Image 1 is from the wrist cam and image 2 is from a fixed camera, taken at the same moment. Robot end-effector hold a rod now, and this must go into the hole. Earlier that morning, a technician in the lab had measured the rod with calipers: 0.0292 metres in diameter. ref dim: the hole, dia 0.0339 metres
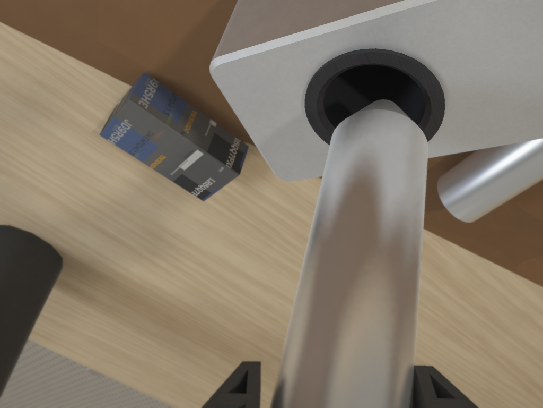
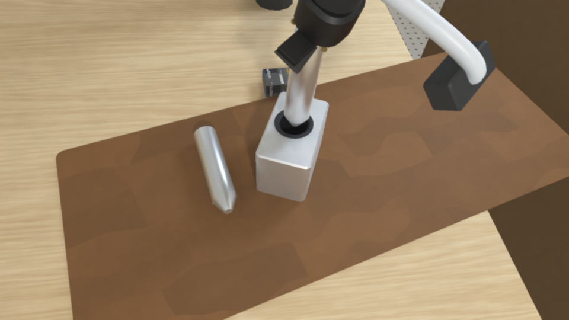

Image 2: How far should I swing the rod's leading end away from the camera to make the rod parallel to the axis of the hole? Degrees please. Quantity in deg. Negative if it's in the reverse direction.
0
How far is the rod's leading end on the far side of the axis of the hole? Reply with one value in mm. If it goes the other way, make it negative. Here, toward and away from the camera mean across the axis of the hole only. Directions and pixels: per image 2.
-5.2
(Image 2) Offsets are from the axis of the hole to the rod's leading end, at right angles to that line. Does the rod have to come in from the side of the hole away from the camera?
No
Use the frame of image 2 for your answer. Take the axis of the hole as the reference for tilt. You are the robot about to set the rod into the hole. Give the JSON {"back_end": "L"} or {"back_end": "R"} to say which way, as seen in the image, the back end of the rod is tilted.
{"back_end": "R"}
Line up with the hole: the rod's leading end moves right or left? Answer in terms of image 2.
left
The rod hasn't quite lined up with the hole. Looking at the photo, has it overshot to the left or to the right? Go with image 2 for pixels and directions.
It has overshot to the right.
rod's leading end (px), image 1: (383, 111)
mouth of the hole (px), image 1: (372, 110)
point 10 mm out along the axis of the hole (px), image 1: (369, 130)
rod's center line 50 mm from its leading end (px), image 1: (366, 230)
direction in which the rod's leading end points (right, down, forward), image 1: [0.22, -0.74, 0.64]
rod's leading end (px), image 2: (295, 123)
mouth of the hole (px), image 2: (293, 122)
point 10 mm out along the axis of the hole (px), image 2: (294, 116)
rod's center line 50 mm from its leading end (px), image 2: (300, 91)
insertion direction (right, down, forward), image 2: [-0.06, 0.58, 0.81]
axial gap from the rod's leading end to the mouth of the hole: 4.7 mm
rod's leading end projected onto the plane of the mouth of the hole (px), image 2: (294, 126)
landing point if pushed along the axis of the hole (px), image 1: (384, 102)
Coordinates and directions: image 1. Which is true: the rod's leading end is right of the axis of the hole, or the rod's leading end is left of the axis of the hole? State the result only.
right
